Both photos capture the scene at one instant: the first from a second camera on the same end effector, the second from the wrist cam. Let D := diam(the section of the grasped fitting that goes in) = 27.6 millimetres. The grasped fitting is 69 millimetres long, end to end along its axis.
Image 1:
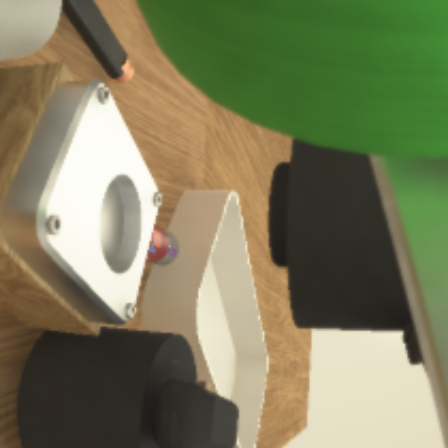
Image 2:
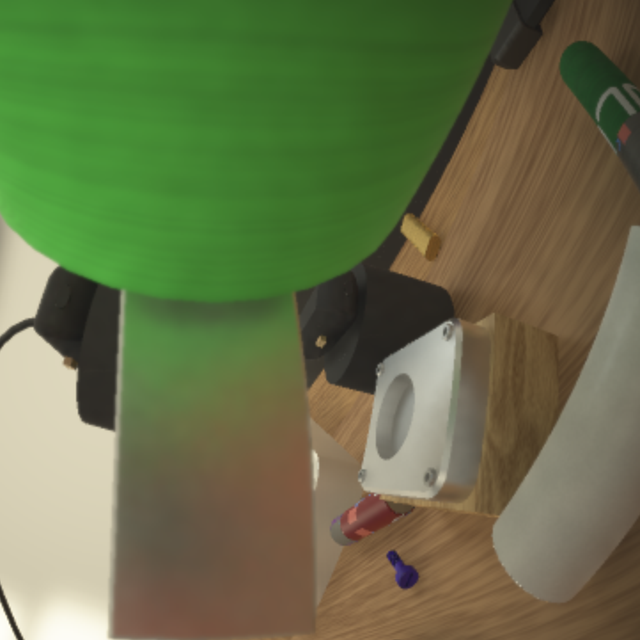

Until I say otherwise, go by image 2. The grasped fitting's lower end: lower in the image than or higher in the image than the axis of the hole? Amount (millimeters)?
Higher, 4 mm

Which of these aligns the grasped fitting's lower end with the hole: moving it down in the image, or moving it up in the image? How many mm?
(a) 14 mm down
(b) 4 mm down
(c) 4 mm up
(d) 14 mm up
b

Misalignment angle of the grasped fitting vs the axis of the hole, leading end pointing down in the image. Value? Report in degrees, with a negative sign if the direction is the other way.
0

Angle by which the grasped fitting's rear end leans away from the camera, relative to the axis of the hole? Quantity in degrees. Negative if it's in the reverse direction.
0

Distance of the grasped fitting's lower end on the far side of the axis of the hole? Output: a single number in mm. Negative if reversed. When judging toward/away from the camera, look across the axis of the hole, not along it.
-10

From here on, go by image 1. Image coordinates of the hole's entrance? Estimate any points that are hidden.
(122, 223)

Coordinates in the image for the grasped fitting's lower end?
(277, 214)

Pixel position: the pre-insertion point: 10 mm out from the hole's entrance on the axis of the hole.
(152, 225)

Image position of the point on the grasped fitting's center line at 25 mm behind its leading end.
(373, 217)

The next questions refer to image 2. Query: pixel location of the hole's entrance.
(393, 416)

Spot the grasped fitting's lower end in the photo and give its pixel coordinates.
(268, 372)

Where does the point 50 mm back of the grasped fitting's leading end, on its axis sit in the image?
(112, 335)

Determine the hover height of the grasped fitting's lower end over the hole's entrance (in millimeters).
49 mm

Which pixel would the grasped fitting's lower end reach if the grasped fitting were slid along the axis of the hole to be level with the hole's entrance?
(408, 406)

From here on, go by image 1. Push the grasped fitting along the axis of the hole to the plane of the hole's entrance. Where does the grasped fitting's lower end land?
(107, 209)
